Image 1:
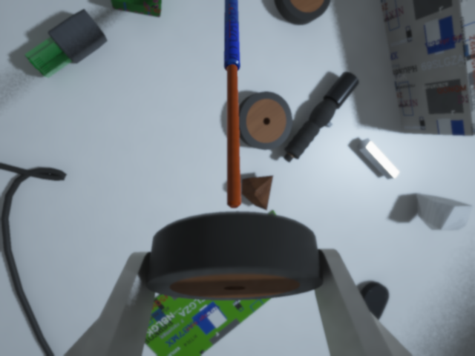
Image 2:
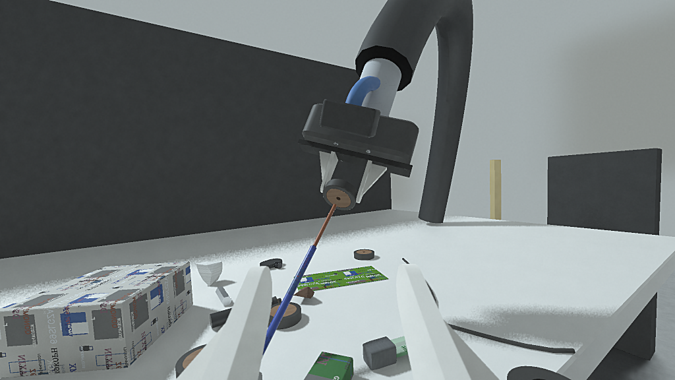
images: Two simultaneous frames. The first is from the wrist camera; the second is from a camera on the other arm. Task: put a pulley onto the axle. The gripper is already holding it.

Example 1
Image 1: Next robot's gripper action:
It's lined up and straight, so guide it straight on.

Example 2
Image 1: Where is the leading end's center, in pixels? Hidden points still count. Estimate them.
[234, 242]

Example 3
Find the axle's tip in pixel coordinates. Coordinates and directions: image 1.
[233, 206]

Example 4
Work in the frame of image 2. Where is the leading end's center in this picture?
[338, 198]

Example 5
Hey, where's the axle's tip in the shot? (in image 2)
[335, 204]

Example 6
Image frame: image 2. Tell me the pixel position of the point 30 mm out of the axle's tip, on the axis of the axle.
[345, 184]

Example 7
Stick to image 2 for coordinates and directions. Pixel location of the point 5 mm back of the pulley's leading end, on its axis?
[340, 195]

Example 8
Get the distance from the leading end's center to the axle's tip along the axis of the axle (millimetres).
8.8 mm

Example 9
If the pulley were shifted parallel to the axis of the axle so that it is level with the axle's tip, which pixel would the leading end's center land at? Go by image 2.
[335, 204]

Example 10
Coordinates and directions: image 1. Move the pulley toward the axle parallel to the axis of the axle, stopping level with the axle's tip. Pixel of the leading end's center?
[233, 206]
